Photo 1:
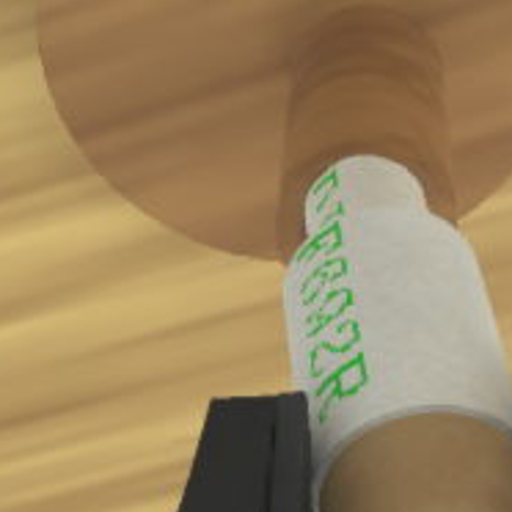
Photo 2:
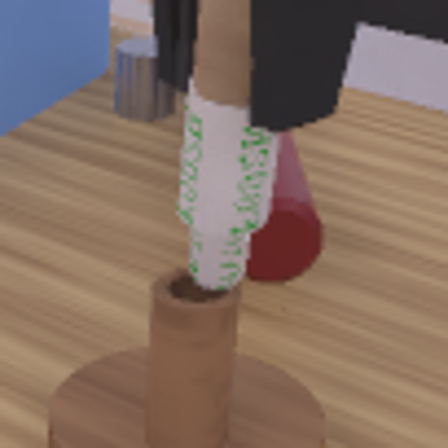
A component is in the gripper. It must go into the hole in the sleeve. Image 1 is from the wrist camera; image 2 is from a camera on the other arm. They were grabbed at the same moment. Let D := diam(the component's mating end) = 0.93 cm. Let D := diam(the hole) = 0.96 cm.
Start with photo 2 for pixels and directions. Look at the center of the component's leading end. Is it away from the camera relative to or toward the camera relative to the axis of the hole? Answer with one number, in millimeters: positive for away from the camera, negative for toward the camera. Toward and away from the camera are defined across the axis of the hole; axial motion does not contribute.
+3

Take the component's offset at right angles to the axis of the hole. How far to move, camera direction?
3 mm toward the camera.

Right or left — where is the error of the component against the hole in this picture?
Right

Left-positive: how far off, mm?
-3 mm

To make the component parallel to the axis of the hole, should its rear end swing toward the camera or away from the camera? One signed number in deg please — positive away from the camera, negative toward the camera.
+7

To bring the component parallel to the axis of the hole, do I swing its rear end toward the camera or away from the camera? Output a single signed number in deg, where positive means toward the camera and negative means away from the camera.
-7

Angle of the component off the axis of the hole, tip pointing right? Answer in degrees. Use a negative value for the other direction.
-1
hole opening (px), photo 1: (366, 236)
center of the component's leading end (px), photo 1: (362, 195)
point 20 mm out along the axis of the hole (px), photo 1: (365, 383)
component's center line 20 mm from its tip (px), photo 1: (395, 351)
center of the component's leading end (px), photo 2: (215, 276)
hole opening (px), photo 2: (196, 286)
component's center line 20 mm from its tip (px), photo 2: (227, 170)
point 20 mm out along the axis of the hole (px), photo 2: (204, 172)
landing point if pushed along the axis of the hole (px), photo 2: (215, 279)
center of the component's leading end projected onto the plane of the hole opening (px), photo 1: (362, 191)
